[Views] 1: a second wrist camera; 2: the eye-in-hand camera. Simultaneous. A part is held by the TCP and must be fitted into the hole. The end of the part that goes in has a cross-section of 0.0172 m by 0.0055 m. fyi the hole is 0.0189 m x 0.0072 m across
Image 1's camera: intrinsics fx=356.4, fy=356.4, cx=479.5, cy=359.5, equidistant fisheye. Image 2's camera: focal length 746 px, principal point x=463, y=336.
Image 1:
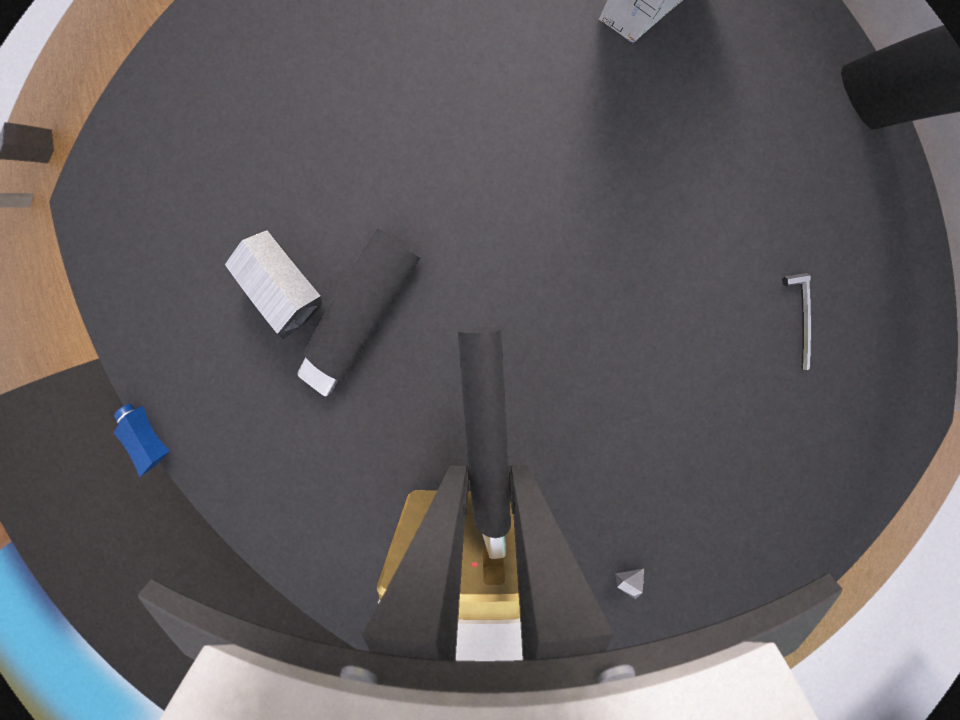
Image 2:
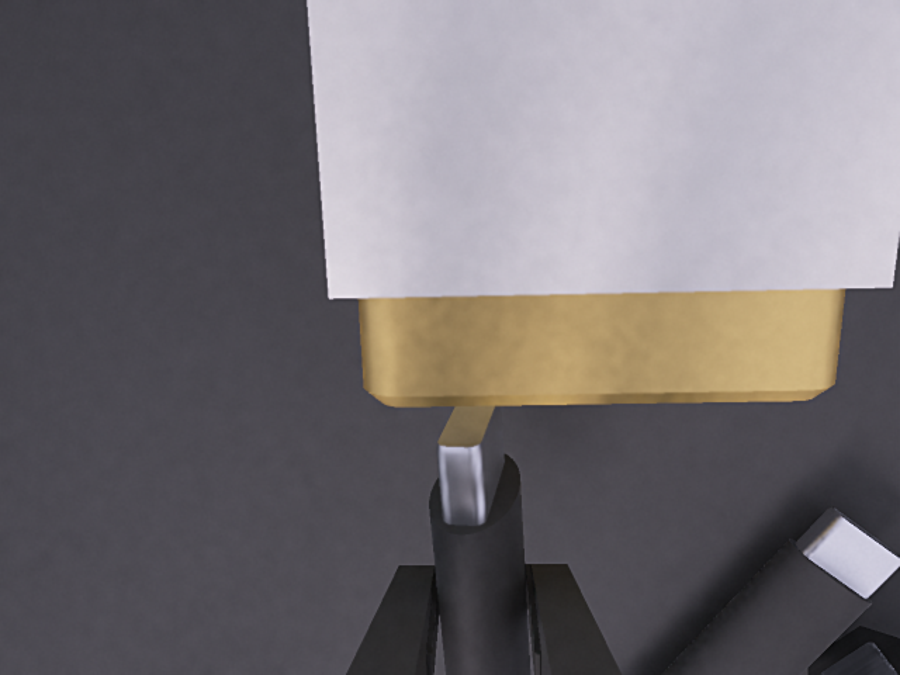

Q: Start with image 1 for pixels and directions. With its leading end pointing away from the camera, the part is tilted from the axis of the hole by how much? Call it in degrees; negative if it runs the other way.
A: -4
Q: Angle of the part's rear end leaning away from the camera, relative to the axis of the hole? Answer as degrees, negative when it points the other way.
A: 4
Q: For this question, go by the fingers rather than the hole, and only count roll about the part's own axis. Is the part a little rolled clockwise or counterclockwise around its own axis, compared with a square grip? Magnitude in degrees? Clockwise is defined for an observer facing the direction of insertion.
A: counterclockwise, 11 degrees
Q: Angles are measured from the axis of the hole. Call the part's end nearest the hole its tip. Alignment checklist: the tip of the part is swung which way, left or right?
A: right
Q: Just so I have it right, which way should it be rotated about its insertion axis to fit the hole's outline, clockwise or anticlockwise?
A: Clockwise
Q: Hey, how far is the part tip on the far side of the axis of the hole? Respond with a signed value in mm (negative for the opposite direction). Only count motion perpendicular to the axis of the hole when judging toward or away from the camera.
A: 3.0
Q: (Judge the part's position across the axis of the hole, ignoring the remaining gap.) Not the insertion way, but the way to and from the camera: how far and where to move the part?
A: 3.0 mm closer to the camera
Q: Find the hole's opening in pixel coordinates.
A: x=493, y=564
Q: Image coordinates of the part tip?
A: x=493, y=543
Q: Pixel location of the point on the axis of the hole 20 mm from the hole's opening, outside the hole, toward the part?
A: x=493, y=521
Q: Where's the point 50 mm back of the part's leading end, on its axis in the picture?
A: x=483, y=400
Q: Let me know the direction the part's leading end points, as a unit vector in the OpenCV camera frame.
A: [0.07, 0.99, 0.16]
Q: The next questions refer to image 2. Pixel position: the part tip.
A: x=470, y=416
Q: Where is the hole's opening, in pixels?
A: x=468, y=367
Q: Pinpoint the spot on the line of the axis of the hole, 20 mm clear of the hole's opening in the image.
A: x=472, y=517
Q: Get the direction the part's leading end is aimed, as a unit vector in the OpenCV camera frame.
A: [-0.07, -0.94, -0.33]
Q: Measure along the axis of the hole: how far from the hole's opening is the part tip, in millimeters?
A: 7.5 mm
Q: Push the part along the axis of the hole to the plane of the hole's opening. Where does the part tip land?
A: x=469, y=359
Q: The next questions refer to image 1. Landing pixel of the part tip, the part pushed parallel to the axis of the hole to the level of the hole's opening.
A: x=493, y=558
